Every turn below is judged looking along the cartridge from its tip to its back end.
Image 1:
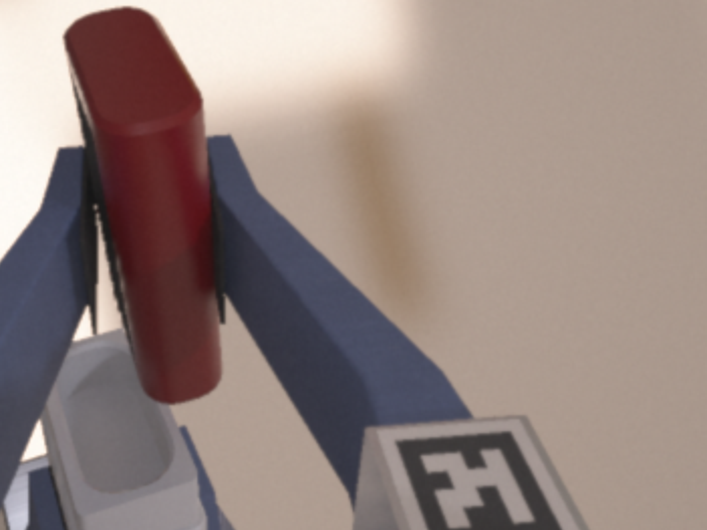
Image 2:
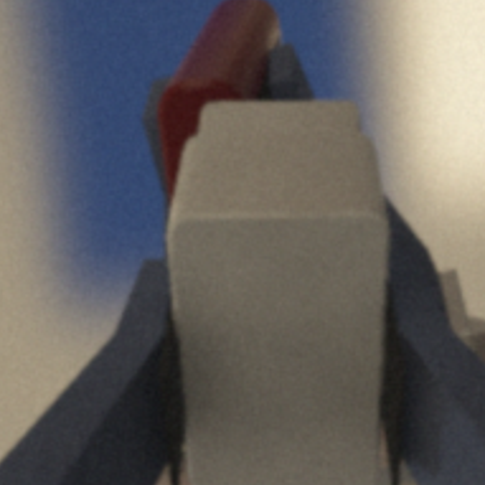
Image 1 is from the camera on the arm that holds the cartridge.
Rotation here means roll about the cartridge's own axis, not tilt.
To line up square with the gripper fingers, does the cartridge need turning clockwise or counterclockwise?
Counterclockwise
